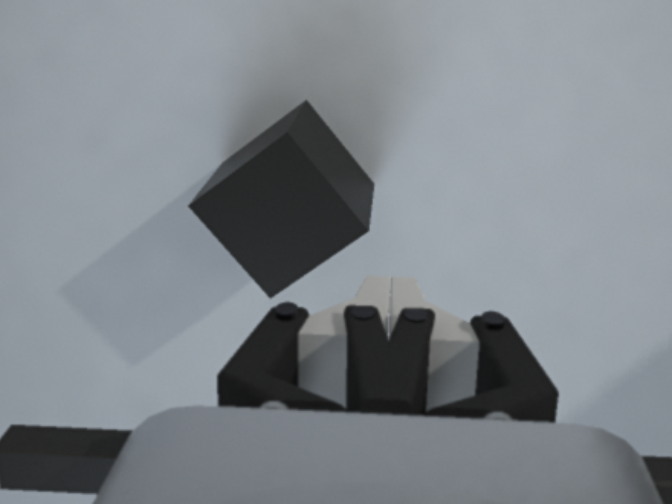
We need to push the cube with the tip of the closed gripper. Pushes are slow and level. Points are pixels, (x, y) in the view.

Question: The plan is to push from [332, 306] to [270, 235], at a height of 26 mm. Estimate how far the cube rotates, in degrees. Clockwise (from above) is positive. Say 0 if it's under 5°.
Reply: 33
